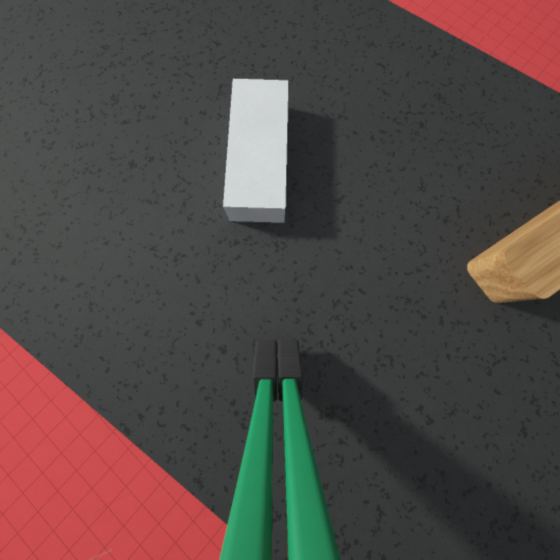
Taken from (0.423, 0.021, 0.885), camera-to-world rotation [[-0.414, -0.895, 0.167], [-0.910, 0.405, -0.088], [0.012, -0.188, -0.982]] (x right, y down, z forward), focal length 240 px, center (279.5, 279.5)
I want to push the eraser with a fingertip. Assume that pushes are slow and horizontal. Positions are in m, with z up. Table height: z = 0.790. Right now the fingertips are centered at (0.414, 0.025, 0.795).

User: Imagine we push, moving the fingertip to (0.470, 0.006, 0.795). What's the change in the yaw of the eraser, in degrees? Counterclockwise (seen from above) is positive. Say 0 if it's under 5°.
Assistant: 0
